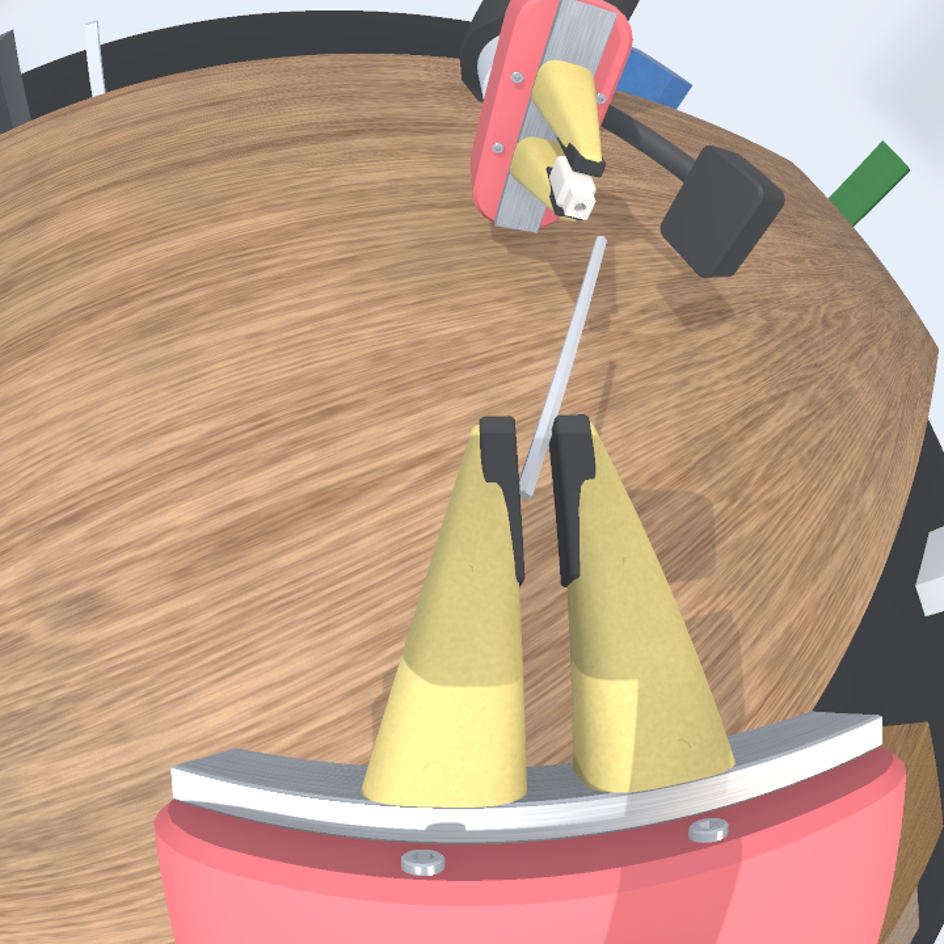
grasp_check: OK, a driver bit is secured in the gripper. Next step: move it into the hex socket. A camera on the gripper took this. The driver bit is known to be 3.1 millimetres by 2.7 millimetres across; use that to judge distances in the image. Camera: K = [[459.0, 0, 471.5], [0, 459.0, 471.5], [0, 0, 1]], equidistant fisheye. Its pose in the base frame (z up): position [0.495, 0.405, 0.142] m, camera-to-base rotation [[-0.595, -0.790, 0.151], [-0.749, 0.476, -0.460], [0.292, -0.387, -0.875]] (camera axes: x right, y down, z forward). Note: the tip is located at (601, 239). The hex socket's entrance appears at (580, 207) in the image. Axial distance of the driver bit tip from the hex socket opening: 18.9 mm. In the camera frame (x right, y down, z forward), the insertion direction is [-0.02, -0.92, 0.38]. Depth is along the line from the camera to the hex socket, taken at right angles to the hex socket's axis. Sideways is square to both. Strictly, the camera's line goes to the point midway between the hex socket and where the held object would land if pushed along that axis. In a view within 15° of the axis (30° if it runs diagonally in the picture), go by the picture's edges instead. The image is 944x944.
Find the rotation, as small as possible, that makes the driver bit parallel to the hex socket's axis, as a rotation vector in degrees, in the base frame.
[1, 2, 21]
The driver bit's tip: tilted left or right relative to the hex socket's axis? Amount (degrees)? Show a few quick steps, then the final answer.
Tip at (601, 239)
50 mm back along its center line: (562, 373)
If it were straight, that would be at (645, 400)
The difference has a component of 73.3 px left
At about 5.04 px/mm, that's 73.3 / 5.04 = 14.5 mm
Its tail end leans asin(14.5 / 50) = 17° that way, so its tip points right
=> Right, 17°
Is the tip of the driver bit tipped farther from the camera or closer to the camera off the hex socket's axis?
Farther
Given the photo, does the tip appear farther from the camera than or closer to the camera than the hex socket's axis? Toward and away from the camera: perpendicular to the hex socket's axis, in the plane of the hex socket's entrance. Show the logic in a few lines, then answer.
Tip at (601, 239), hex socket at (580, 207)
Gap along the axis ≈ 18.9 mm
Pushed straight in, it lands at (587, 200)
Its miss has a component of 4.6 px closer to the camera
Scale that way ≈ 2.69 px/mm
Offset = 4.6 / 2.69 = 1.7 mm
=> Closer
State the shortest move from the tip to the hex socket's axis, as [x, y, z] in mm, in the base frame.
[0.6, 0.7, -3.1]
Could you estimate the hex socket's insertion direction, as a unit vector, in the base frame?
[0.80, -0.60, 0.01]
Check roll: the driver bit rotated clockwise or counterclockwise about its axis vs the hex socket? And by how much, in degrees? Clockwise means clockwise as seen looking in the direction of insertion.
Can't tell exactly from this view: probably between 18° clockwise and 20° counterclockwise. A closer look or another angle would help.
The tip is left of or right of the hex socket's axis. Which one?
Right
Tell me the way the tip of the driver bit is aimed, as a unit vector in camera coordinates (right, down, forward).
[0.33, -0.84, 0.43]
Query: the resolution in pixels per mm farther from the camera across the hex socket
2.7
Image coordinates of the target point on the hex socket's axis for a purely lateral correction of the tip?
(592, 247)
